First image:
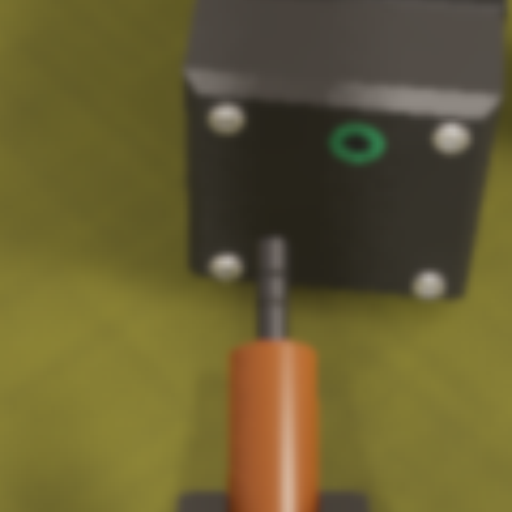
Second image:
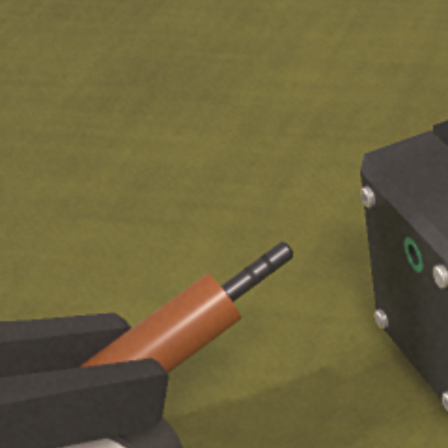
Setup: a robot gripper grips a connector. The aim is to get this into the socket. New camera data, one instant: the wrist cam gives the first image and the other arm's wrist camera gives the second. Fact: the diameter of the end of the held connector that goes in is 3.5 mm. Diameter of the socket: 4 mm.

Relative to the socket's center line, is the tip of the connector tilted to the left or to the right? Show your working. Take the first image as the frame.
Tip at (271, 239)
30 mm back along its center line: (272, 497)
If it were straight, that would be at (243, 466)
The difference has a component of 31.7 px to the right
At about 9.49 px/mm, that's 31.7 / 9.49 = 3.3 mm
Its back end leans asin(3.3 / 30) = 6° that way, so its tip points to the left
Answer: left

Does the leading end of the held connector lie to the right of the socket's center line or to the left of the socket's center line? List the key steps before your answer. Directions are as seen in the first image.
Tip at (271, 239), socket at (356, 143)
Gap along the axis ≈ 19.6 mm
Pushed straight in, it lands at (287, 113)
Its miss has a component of 72.1 px to the left
Scale that way ≈ 8.18 px/mm
Offset = 72.1 / 8.18 = 8.8 mm
Answer: left

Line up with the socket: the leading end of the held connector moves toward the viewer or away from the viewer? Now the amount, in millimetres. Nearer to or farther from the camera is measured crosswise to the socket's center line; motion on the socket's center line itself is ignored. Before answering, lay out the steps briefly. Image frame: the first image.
The first image: tip at (271, 239), socket at (356, 143)
The second image: tip at (289, 248), socket at (413, 254)
Let g be the gap along the axis, d the offset away from the first image's camera, and s the offset to the right in the first image
s ≈ -8.8 mm
In the first image it looks 11.8 mm out along the axis: 0.75 g + 0.66 d + 0.02 s = 11.8
In the second image it looks -8.9 mm across the axis (down is positive): 0.74 d + 0.68 s = -8.9
Solving: g = 19.4 mm, d = -3.9 mm
Answer: away, 3.9 mm

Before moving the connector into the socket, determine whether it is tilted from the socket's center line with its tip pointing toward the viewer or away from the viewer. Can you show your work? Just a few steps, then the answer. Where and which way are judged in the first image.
If it were straight, the connector would be seen about 52° from end-on
It's seen about 67° from end-on
Its back end leans 67 - 52 = 15° away from the viewer, so its tip points toward the viewer
Answer: toward

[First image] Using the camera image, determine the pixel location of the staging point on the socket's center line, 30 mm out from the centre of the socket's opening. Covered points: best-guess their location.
(338, 343)

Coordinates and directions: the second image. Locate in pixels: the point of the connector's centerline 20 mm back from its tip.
(196, 316)

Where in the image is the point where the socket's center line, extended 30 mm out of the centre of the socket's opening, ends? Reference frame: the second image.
(257, 315)

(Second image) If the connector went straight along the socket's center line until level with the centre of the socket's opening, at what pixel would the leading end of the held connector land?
(388, 210)

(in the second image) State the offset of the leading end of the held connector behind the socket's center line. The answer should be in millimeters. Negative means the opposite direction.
3.9

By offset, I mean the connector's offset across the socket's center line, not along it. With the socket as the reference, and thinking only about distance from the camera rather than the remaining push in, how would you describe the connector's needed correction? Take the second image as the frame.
Closer to the camera
